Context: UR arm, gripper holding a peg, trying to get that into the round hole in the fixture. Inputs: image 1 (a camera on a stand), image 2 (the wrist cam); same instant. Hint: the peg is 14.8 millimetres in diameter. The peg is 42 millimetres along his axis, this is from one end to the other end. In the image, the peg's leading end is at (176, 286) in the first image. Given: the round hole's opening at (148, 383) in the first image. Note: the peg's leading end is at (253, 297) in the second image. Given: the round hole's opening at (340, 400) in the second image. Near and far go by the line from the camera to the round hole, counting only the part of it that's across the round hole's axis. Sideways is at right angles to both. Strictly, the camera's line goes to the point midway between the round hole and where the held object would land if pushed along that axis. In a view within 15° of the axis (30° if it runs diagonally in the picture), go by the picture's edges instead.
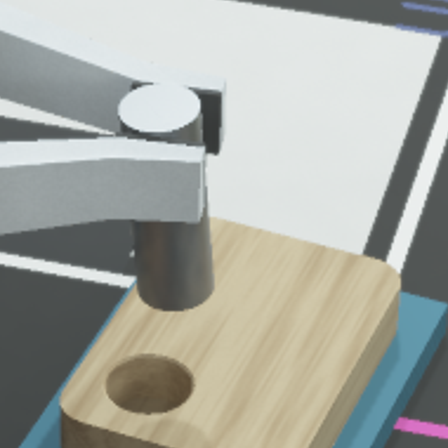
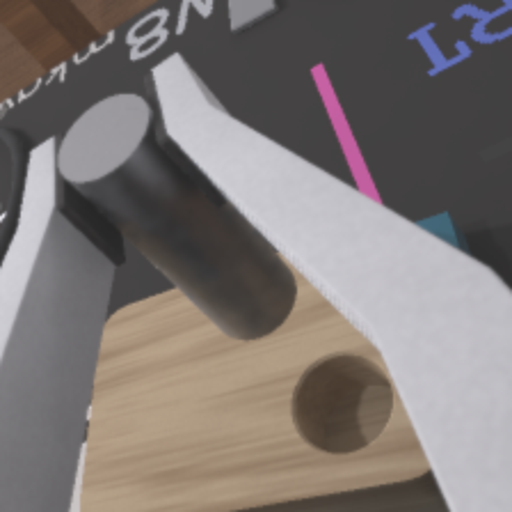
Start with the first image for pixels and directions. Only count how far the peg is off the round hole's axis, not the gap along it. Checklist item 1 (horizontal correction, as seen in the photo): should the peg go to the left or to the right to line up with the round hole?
Left

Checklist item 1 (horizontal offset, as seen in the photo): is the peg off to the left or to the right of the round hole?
Right

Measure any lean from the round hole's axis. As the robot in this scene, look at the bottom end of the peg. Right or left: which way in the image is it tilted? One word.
right

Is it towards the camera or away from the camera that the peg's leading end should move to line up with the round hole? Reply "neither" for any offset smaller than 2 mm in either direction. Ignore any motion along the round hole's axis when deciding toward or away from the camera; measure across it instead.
neither
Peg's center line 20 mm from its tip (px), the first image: (168, 203)
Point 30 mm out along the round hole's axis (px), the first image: (149, 262)
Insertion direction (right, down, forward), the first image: [-0.02, 0.79, 0.62]
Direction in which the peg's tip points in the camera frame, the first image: [0.06, 0.77, 0.63]
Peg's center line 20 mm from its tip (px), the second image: (188, 228)
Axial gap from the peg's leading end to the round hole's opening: 24.7 mm
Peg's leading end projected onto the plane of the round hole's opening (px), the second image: (328, 376)
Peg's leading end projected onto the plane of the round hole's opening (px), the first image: (174, 385)

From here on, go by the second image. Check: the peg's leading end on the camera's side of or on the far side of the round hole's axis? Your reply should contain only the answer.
Far side

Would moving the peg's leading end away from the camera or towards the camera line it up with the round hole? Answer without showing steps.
Towards

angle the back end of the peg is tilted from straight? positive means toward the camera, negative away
+5.0°
